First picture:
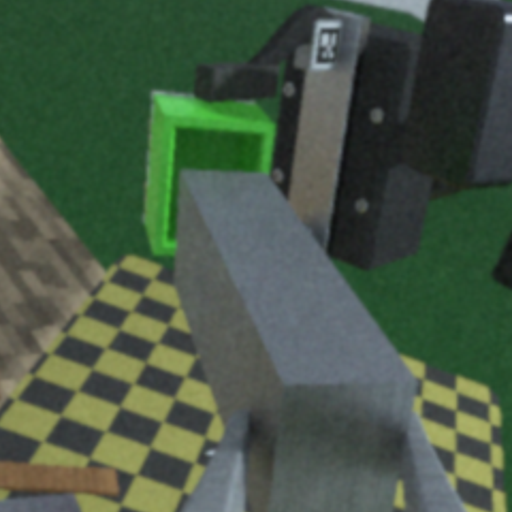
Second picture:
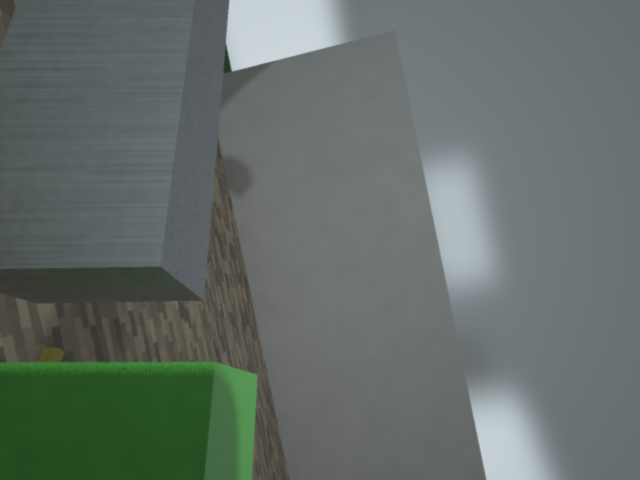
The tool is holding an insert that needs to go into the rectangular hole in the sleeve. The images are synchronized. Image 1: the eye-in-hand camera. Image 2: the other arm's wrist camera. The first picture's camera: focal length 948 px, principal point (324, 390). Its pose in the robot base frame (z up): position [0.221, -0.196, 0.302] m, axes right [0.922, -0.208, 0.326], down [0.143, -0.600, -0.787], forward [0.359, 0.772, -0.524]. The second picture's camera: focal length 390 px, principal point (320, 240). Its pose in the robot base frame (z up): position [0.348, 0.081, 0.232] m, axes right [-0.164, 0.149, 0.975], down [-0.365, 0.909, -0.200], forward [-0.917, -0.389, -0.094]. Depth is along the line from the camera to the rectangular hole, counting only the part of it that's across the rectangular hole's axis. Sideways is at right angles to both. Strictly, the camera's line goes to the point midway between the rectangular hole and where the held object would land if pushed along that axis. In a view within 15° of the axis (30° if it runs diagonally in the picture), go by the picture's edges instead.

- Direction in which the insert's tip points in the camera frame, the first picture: [-0.27, -0.49, 0.83]
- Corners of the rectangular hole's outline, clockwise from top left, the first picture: (175, 127), (262, 135), (248, 249), (166, 244)

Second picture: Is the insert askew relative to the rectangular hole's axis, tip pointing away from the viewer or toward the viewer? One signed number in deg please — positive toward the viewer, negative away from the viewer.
0

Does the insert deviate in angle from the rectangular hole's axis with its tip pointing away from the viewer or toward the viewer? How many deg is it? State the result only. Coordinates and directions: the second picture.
0 deg
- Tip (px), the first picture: (219, 229)

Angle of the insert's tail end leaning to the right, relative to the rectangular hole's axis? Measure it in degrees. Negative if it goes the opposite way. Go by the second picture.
-2

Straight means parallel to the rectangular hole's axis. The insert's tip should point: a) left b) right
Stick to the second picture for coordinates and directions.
a
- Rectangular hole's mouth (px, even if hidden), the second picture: (114, 370)
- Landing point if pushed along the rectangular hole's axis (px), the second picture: (69, 370)

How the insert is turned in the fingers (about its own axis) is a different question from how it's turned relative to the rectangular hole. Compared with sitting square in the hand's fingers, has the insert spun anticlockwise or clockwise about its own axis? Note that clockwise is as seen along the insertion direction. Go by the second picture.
Clockwise
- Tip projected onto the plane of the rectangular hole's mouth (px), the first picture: (212, 214)
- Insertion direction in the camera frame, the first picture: [-0.25, -0.48, 0.84]
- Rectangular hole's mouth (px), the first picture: (213, 190)

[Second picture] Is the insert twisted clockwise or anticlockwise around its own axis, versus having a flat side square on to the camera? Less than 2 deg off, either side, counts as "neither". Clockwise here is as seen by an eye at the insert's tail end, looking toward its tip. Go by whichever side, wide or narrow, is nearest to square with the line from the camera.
Clockwise
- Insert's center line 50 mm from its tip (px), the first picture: (254, 299)

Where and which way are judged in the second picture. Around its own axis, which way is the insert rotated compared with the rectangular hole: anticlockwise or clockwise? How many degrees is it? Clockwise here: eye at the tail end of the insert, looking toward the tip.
Anticlockwise, 2 deg

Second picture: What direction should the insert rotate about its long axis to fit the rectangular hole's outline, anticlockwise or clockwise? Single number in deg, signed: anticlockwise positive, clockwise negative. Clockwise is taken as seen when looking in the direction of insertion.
-2
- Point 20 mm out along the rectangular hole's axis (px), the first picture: (224, 211)
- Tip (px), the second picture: (88, 287)

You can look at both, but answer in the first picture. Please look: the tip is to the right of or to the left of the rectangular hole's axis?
Left

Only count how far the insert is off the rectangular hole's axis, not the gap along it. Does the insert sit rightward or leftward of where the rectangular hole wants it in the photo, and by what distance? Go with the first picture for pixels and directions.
Leftward, 4 mm
